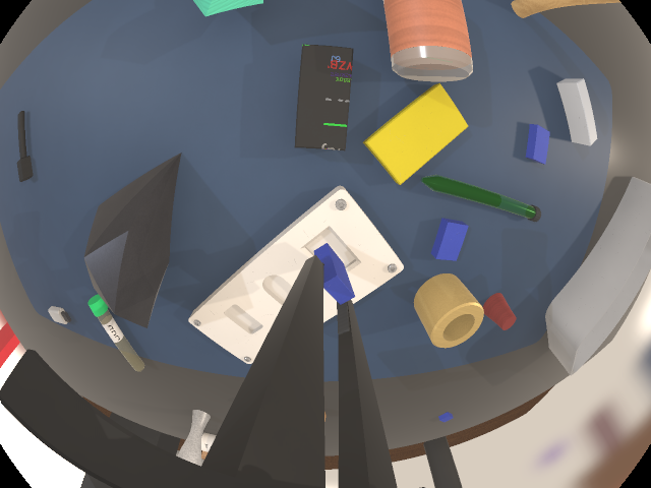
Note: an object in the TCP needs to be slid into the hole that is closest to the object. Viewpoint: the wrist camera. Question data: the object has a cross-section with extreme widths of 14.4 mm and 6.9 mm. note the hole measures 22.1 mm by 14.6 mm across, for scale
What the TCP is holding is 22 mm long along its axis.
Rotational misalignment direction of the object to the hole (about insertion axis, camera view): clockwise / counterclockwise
clockwise

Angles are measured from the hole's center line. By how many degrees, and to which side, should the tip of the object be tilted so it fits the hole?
5.3° to the right

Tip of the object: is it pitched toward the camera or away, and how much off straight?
Toward, 9.2°

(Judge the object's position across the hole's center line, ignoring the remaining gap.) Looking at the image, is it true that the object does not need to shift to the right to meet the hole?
No

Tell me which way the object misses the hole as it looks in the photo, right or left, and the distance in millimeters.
Left, 1.2 millimeters

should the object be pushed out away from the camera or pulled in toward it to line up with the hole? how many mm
pushed out away from the camera, 3.7 mm
